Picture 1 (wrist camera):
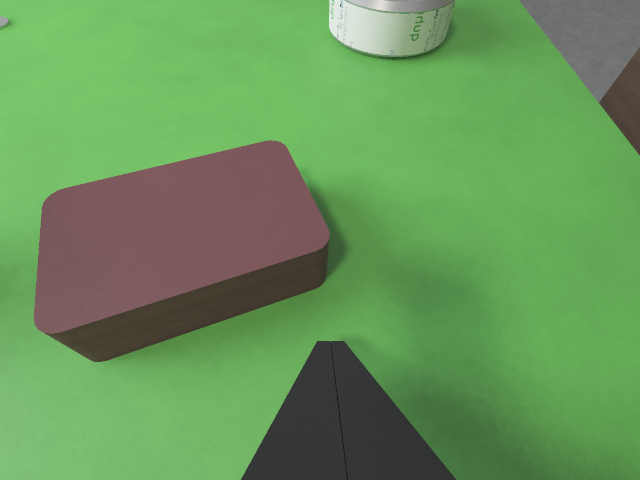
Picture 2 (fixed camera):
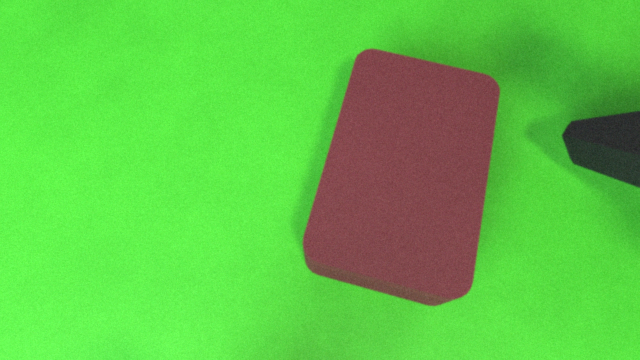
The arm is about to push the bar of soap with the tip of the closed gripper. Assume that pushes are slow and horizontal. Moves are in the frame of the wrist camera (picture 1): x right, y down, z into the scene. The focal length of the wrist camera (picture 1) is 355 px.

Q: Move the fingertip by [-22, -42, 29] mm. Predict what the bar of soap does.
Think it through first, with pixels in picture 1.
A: The push goes from [330, 364] to [271, 228].
In picture 1, it goes mostly up.
The center of mass is at [193, 239]. Projected to the push's height, it's at [191, 235].
The push's line passes right of the center of mass.
Pushing up, right of the center of mass, turns it counterclockwise.
Answer: It slides, and turns counterclockwise by about 20° (seen from above).

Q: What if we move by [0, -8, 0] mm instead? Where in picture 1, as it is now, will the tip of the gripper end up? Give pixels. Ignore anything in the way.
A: [330, 336]
